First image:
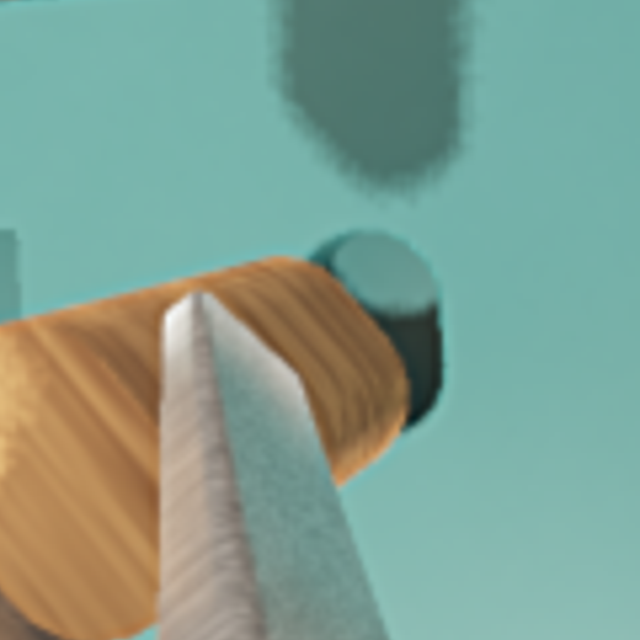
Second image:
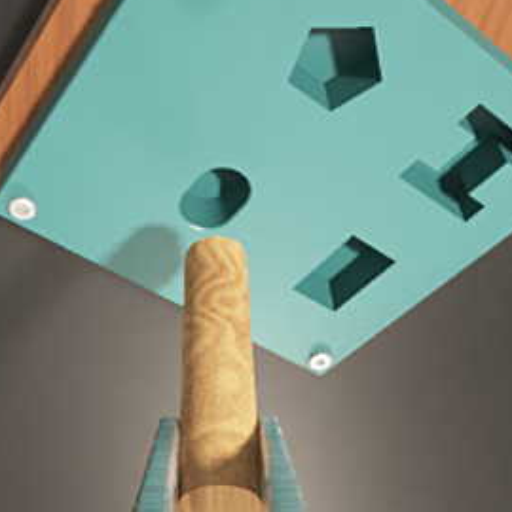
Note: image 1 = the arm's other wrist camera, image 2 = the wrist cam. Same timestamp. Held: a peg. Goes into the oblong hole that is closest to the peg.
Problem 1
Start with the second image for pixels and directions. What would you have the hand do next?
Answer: Turn the peg 37 deg clockwise, as seen from its back end. Then guide it straight in.

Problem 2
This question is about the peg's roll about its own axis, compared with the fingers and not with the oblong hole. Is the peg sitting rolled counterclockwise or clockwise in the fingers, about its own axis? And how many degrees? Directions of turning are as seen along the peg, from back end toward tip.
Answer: 0 deg

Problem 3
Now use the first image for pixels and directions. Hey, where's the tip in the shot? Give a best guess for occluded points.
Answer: (305, 363)

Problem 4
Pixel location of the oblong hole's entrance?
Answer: (367, 334)

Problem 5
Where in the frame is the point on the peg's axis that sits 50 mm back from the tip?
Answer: (59, 479)

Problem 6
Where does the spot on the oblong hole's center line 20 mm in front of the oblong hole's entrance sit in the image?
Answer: (309, 362)

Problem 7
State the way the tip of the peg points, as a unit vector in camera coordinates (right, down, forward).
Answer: [0.35, 0.03, 0.94]

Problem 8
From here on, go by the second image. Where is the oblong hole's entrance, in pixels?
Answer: (214, 200)

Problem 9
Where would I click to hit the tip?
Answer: (215, 269)

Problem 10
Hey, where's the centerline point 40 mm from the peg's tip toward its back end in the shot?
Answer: (218, 451)

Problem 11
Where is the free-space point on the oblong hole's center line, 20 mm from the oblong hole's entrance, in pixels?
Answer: (215, 265)

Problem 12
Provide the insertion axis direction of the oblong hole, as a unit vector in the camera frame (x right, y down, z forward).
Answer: [0.01, -0.71, 0.70]

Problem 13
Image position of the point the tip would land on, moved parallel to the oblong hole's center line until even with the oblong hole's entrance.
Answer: (214, 200)

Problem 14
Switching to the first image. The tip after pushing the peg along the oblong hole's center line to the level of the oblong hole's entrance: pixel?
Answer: (367, 334)
